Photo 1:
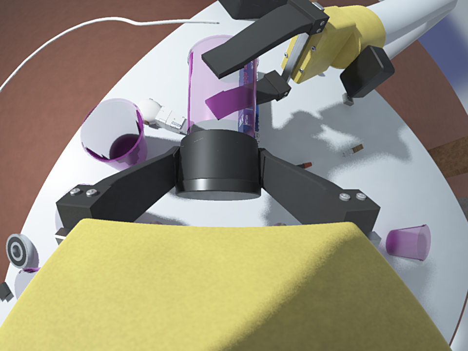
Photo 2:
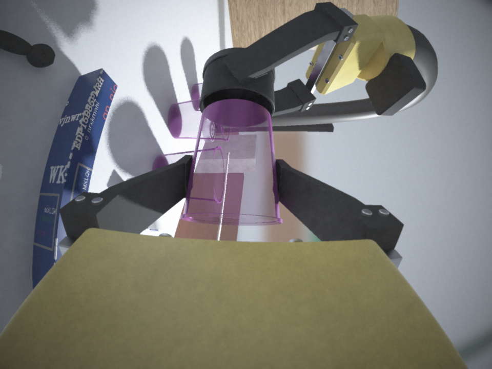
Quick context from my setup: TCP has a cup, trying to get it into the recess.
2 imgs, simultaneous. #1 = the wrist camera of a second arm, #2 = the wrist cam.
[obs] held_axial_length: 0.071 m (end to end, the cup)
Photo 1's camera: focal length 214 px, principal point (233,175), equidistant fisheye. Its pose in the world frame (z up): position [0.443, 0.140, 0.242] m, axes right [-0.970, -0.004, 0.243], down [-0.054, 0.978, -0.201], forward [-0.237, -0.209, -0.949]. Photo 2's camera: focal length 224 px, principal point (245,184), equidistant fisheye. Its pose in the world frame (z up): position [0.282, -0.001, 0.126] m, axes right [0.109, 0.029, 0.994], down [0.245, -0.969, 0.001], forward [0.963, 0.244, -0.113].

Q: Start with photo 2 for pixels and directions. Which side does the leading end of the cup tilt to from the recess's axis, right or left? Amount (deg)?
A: 0 degrees
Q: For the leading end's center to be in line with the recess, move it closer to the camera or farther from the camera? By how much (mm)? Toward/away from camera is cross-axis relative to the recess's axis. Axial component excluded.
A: Farther, 1 mm
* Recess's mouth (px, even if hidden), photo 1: (219,144)
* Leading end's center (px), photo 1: (220,134)
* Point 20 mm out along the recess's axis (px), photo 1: (219,119)
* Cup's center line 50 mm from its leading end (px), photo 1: (222,79)
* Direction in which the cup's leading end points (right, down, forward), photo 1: [0.00, 0.98, -0.21]
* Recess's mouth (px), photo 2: (236,110)
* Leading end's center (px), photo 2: (236,118)
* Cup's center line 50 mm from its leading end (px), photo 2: (232,188)
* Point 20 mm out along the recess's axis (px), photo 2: (235,134)
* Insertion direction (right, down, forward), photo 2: [0.03, -0.97, 0.24]
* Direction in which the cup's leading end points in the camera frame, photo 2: [0.03, -0.97, 0.24]
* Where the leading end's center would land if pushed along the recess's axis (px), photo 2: (236,109)
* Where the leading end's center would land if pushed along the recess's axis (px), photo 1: (220,144)
